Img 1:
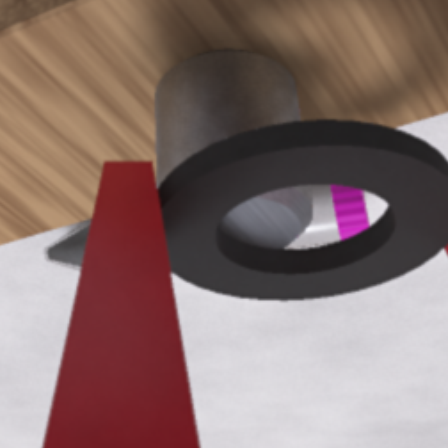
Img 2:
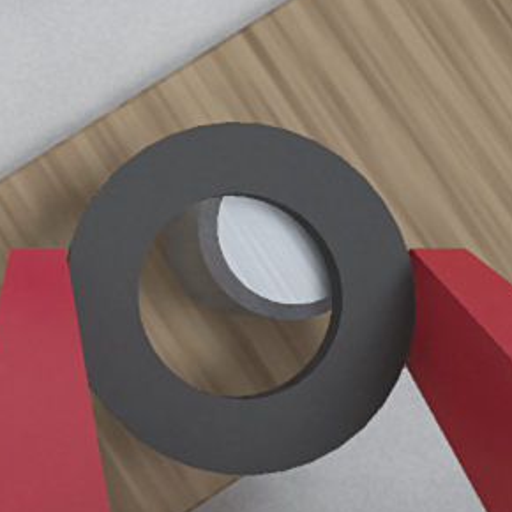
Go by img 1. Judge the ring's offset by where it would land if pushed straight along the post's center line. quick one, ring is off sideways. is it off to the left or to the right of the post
to the right
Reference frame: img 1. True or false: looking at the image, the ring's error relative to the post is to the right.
True
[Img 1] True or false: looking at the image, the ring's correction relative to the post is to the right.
False
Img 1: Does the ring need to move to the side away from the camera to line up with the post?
Yes
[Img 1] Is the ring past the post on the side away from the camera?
No
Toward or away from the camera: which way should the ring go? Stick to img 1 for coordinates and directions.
Away from the camera
